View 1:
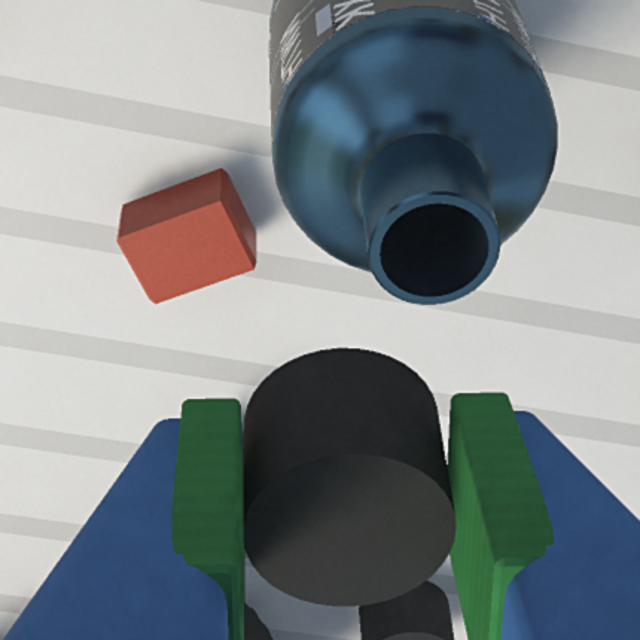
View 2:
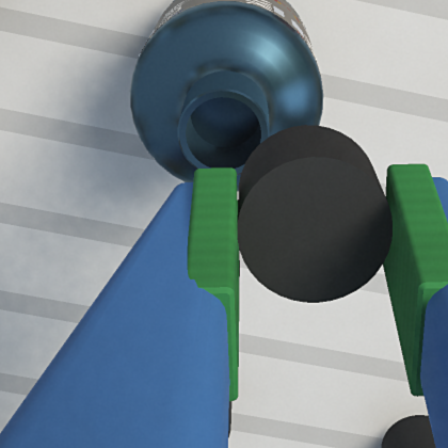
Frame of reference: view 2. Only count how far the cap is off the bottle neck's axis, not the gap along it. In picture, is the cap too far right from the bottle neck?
Yes
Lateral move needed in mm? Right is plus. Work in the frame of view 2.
-13.3 mm
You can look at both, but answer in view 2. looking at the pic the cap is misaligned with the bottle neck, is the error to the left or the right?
to the right
